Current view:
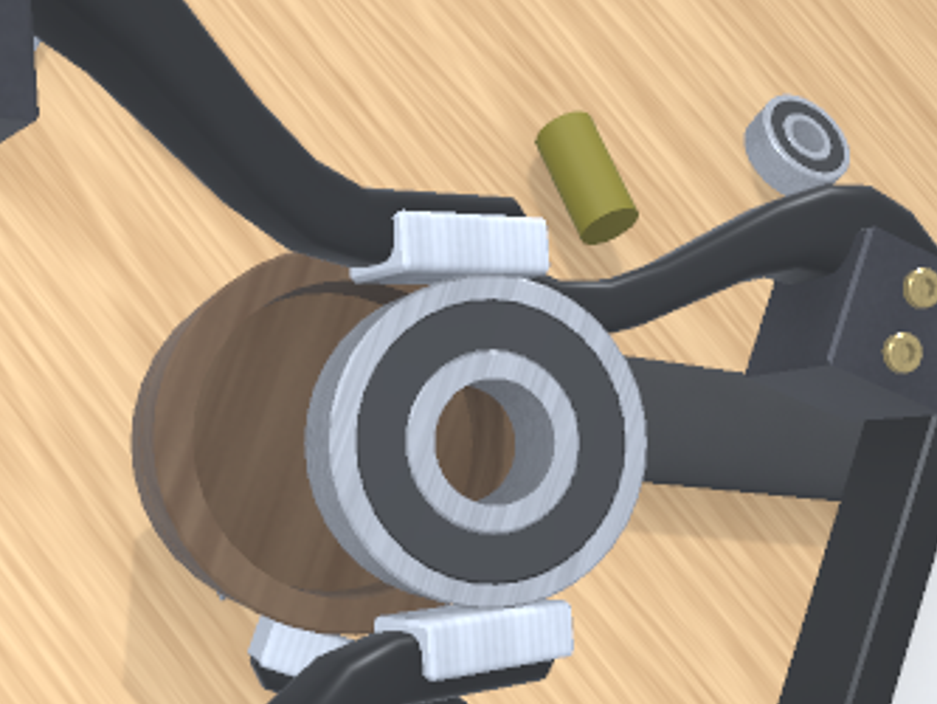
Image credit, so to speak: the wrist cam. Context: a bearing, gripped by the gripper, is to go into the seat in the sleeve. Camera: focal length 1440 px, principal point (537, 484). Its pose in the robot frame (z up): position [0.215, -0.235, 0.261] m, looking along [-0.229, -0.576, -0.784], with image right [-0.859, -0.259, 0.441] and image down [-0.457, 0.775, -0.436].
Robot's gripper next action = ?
Shift the bearing 1.2 mm up in the image and 9.6 mm towards the camera. Then guide it straight in.
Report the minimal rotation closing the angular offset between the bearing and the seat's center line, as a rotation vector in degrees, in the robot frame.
[0, 0, 0]
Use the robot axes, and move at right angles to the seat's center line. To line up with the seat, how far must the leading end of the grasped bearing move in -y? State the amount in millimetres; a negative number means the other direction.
-4.0
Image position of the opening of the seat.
(355, 439)
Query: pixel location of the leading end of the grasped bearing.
(459, 444)
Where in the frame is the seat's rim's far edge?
(504, 428)
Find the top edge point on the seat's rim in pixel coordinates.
(342, 280)
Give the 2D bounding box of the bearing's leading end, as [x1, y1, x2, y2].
[305, 287, 602, 599]
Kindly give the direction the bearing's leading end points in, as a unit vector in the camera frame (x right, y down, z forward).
[-0.36, -0.01, 0.93]
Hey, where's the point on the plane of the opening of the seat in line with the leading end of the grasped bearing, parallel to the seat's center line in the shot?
(451, 444)
